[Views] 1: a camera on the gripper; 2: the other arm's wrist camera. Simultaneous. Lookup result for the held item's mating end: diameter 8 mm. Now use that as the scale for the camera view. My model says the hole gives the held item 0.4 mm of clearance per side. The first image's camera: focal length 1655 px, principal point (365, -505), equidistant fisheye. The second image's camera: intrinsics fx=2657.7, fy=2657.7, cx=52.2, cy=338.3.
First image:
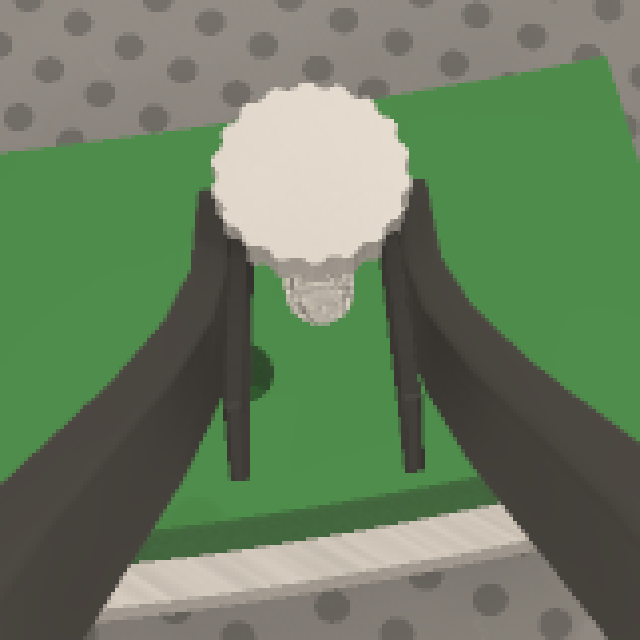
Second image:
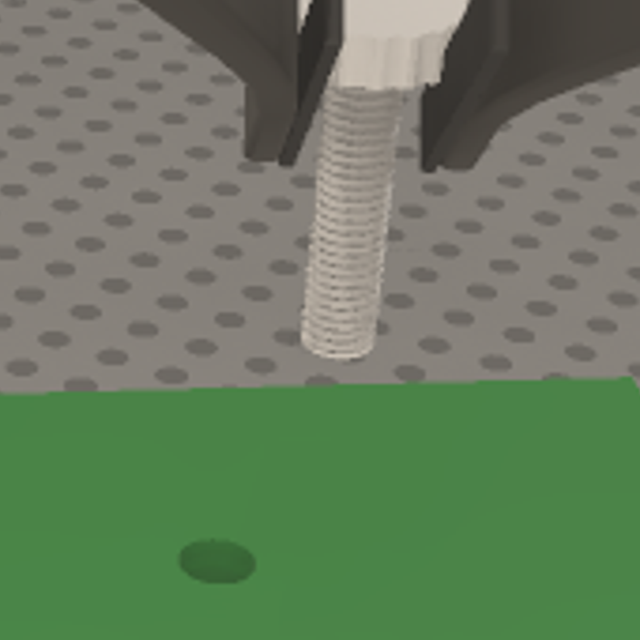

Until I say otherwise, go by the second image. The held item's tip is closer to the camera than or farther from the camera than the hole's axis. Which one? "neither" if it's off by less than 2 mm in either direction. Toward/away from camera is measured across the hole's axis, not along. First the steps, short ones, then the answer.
The second image: bottom at (337, 341), hole at (217, 561)
The first image: bottom at (319, 294), hole at (240, 372)
Let g be the gap along the axis, d the offset away from the second image's camera, and s the offset to the right in the second image
s ≈ 10.8 mm
In the second image it looks 24.3 mm out along the axis: 0.82 g + 0.57 d - 0.01 s = 24.3
In the first image it looks 7.0 mm out along the axis: 0.27 g + 0.92 d - 0.29 s = 7.0
Solving: g = 27.8 mm, d = 2.9 mm
Answer: Farther
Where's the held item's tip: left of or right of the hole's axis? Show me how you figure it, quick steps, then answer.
Bottom at (337, 341), hole at (217, 561)
Gap along the axis ≈ 27.7 mm
Pushed straight in, it lands at (315, 556)
Its miss has a component of 97.0 px right
Scale that way ≈ 9.02 px/mm
Offset = 97.0 / 9.02 = 10.8 mm
Answer: Right
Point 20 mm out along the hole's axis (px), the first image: (229, 330)
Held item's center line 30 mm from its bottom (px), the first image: (313, 205)
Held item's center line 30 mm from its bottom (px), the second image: (364, 84)
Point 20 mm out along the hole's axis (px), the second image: (229, 408)
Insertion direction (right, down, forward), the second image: [-0.04, 0.86, 0.50]
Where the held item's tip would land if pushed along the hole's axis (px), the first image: (324, 356)
